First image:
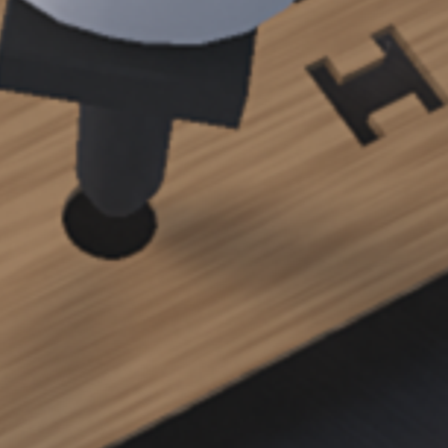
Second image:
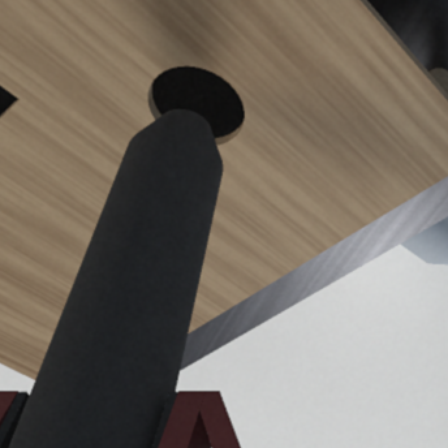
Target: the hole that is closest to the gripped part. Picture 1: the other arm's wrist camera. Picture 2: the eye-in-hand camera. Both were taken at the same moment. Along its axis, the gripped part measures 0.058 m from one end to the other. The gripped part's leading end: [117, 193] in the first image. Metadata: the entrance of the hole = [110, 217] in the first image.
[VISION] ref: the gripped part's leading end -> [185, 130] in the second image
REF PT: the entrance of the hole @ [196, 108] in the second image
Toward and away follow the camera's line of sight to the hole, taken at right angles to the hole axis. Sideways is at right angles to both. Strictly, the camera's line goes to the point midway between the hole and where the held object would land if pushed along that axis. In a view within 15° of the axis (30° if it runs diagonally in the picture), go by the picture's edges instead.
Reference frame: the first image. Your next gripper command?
Tilt the gripped part's rear end 4 degrees away from the viewer, pivoting on its leading end. Shift the gripped part 0.6 mm to the left. Then slide it straight in.
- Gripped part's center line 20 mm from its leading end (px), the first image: [125, 122]
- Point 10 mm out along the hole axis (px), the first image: [114, 180]
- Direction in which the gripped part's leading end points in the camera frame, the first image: [0.01, 0.31, 0.95]
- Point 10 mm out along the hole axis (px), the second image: [180, 147]
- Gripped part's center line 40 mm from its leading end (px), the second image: [115, 364]
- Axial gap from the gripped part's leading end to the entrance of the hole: 6.8 mm
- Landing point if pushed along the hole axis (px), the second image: [196, 104]
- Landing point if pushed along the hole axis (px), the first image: [114, 218]
